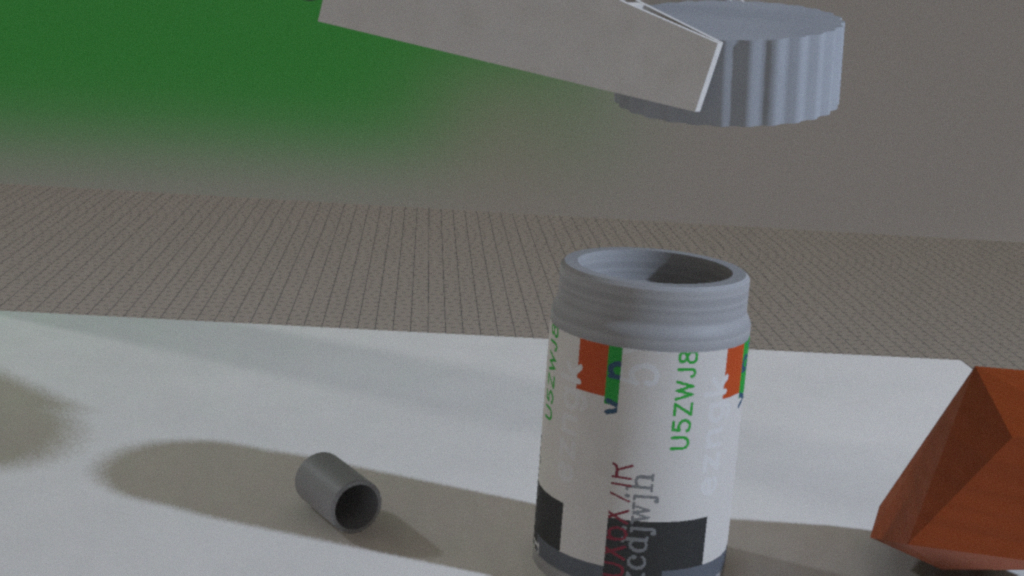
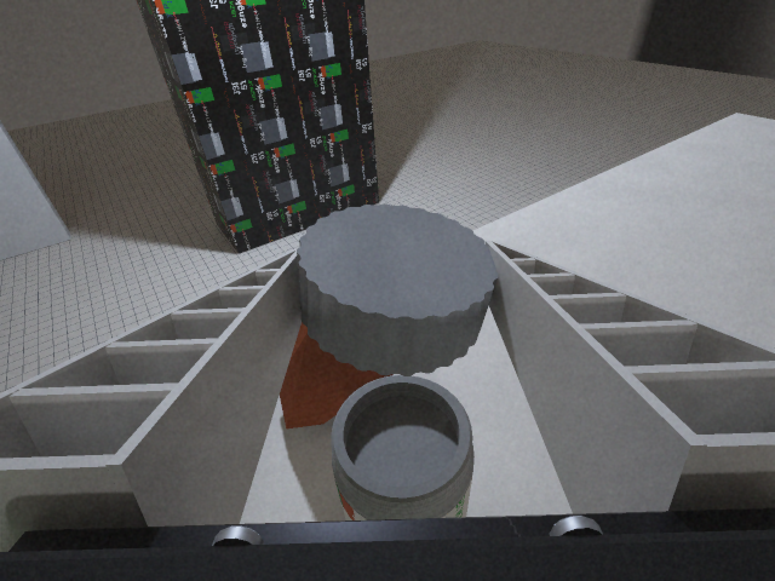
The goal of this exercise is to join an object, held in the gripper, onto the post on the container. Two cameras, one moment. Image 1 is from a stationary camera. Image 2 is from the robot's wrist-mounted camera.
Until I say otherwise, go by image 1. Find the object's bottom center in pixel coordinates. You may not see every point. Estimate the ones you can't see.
x=725, y=99
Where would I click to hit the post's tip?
x=655, y=265
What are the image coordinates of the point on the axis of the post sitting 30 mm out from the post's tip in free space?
x=664, y=160
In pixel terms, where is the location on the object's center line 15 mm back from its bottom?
x=727, y=44
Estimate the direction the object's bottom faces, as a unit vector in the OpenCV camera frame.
[0.01, 0.94, 0.35]
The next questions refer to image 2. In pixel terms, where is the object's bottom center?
x=391, y=305
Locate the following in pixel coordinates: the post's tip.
x=401, y=428
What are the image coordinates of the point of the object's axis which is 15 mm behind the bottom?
x=396, y=269
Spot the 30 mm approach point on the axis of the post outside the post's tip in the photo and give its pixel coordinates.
x=398, y=378
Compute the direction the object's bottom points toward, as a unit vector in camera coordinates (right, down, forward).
[-0.10, 0.78, 0.62]
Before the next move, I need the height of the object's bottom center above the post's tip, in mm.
49
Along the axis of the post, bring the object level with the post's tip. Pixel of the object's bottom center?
x=397, y=395
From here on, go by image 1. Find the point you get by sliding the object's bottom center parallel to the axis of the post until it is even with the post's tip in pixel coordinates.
x=707, y=274
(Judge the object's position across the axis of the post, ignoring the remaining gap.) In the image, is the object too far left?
No
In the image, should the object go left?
Yes
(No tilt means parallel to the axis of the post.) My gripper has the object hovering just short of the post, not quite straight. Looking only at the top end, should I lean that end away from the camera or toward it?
Away from the camera.
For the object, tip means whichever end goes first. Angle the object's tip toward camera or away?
toward
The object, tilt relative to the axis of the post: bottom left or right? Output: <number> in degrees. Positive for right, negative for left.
3
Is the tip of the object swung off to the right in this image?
Yes.
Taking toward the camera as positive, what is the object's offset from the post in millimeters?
5 mm
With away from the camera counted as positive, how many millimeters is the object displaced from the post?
-5 mm
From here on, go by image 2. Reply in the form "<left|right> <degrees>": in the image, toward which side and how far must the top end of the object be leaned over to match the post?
left 9
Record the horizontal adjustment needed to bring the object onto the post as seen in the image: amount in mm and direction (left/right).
1 mm right
